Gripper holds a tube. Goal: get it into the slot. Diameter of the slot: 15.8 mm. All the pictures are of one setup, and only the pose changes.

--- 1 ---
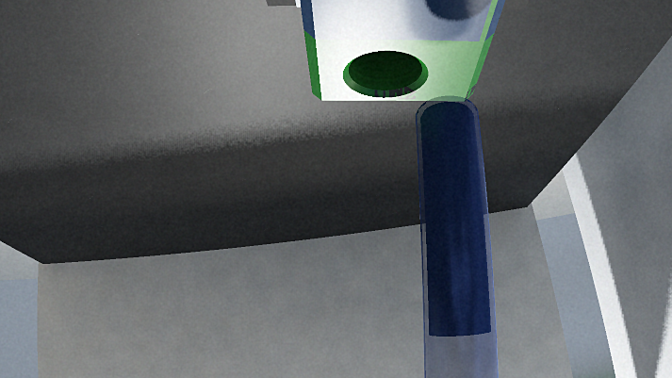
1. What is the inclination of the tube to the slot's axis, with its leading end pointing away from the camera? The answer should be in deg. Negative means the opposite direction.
0
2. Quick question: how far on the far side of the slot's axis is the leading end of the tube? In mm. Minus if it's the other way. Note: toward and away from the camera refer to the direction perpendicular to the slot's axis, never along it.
-5
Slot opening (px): (385, 75)

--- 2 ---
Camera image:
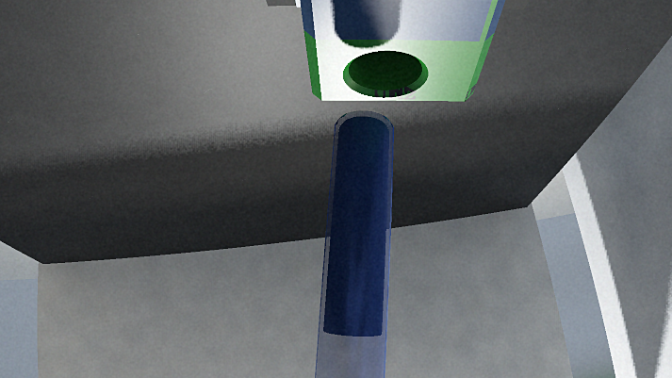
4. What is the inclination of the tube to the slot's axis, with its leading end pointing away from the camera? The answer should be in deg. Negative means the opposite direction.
1
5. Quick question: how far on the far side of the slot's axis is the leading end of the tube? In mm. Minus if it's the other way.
1
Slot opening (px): (385, 75)

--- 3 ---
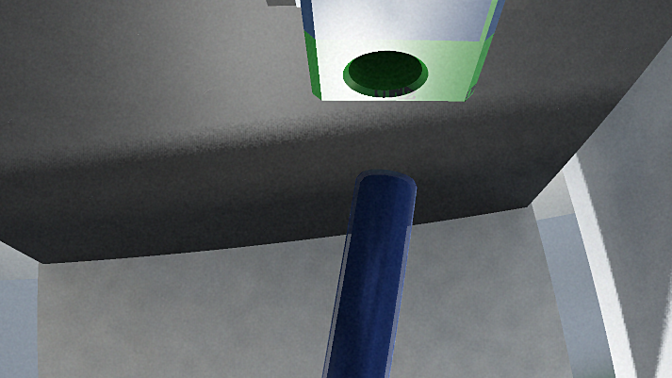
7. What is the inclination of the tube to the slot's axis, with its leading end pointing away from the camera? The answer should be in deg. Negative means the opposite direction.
-3
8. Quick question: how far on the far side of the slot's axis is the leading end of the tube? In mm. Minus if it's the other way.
2
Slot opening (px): (385, 75)

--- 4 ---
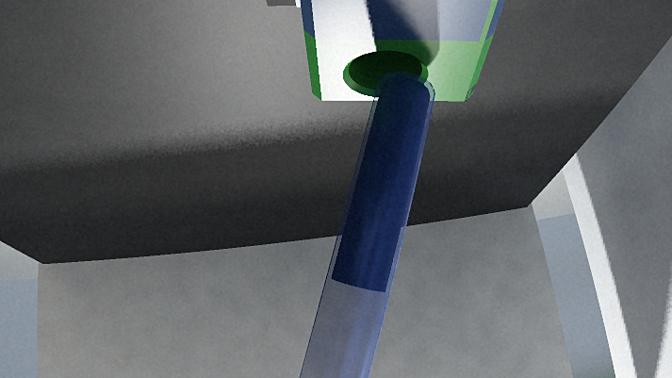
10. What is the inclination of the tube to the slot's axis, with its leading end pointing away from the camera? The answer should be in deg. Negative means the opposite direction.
-5
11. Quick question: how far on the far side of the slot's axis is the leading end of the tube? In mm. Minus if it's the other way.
-1
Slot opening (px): (385, 75)

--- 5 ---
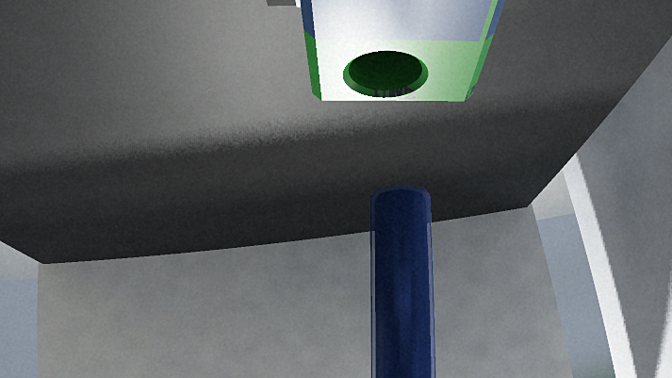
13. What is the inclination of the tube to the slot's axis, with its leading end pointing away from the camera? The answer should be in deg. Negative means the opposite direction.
-2
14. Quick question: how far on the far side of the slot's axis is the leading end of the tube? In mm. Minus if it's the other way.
6
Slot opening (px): (385, 75)

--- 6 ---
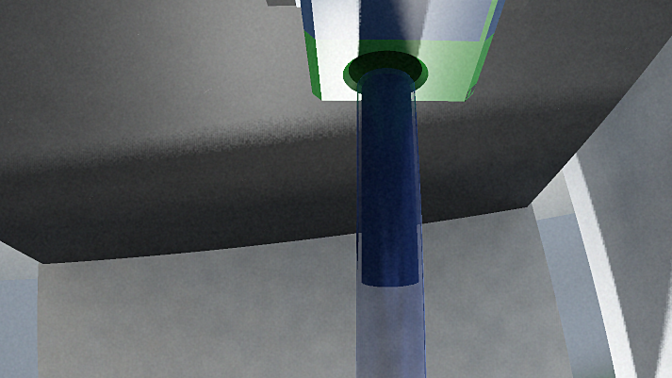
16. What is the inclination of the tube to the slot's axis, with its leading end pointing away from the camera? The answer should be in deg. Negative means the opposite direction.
0
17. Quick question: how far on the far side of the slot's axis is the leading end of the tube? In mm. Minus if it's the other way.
0
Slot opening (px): (385, 75)

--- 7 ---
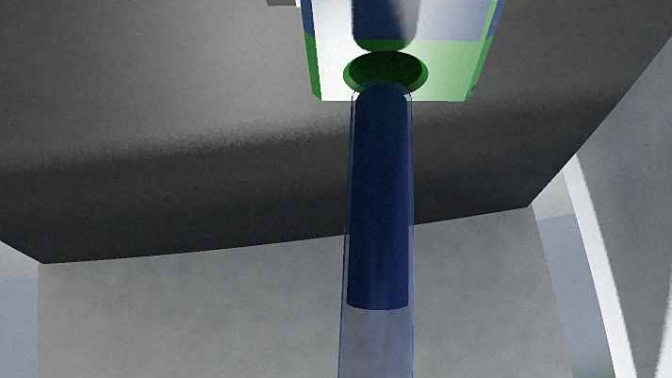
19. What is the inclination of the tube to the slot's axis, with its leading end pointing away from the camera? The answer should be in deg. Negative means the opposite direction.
4
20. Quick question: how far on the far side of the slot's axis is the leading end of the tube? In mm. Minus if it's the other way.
-3
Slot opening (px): (385, 75)
